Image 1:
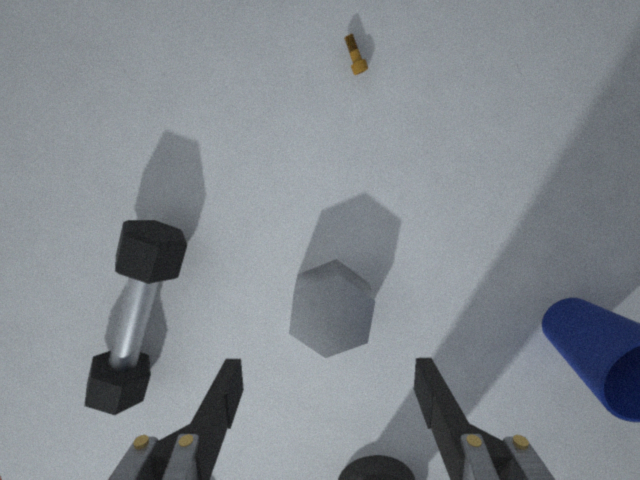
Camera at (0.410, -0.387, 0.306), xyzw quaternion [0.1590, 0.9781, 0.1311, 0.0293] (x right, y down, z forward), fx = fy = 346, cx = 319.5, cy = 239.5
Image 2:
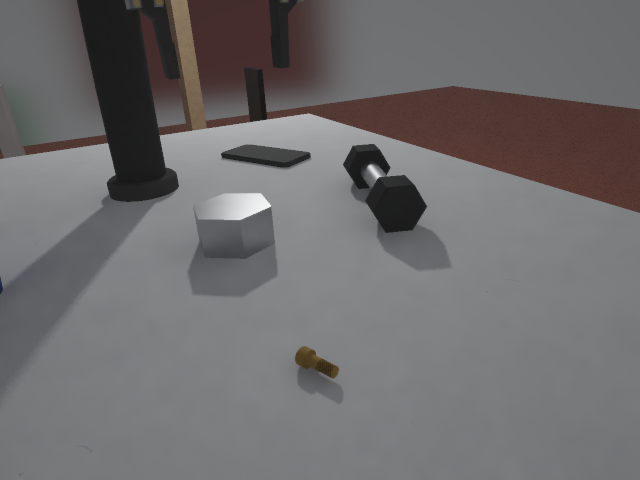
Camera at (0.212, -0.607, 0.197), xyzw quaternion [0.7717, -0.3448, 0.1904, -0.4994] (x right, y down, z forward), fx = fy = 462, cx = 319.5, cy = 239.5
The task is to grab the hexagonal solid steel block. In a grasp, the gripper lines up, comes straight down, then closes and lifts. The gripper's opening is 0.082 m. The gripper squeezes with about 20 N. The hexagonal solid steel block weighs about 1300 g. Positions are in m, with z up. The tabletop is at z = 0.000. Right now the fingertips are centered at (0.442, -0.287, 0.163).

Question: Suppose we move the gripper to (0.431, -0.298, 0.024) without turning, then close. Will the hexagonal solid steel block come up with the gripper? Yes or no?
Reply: No

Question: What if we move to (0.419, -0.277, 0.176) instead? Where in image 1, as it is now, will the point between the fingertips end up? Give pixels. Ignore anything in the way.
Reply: (384, 396)

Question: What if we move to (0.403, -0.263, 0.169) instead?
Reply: (424, 401)

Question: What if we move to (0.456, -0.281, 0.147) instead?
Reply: (305, 369)

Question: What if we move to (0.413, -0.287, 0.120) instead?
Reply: (373, 314)
